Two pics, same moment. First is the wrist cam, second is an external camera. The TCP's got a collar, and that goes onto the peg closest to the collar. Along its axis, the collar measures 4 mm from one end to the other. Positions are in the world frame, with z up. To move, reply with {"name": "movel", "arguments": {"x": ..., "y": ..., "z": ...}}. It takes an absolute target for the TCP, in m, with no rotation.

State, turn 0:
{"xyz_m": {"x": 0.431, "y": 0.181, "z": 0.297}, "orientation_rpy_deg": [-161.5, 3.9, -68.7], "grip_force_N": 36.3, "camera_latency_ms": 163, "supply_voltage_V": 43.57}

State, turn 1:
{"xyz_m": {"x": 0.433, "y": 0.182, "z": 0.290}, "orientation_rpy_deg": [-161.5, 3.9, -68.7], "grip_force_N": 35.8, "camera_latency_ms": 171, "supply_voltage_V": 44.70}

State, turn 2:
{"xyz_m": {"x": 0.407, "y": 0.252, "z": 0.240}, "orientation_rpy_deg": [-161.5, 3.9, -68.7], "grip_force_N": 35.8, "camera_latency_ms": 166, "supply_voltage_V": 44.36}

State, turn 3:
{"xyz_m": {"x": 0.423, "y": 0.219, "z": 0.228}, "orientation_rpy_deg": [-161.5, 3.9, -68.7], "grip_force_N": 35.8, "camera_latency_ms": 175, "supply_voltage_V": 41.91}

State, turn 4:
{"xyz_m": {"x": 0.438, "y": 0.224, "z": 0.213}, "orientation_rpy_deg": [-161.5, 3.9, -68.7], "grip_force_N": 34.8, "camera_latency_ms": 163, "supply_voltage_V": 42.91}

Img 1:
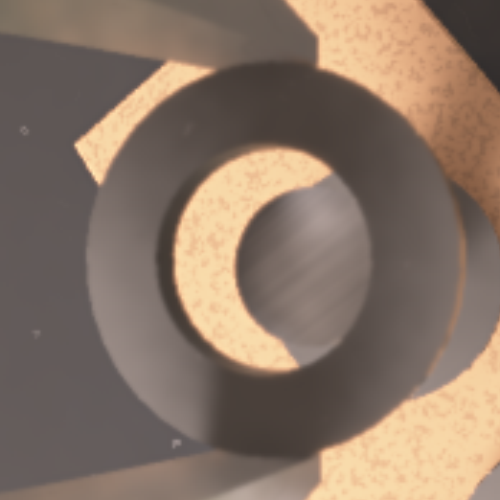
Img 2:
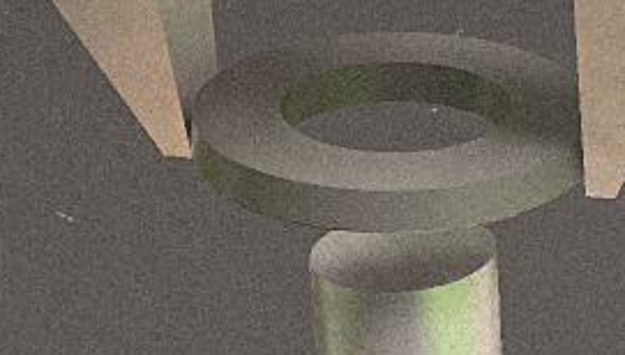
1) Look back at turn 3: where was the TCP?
{"x": 0.423, "y": 0.219, "z": 0.228}
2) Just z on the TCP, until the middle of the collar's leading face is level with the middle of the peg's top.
{"name": "movel", "arguments": {"x": 0.438, "y": 0.224, "z": 0.201}}
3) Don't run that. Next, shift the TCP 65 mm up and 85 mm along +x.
{"name": "movel", "arguments": {"x": 0.523, "y": 0.224, "z": 0.278}}
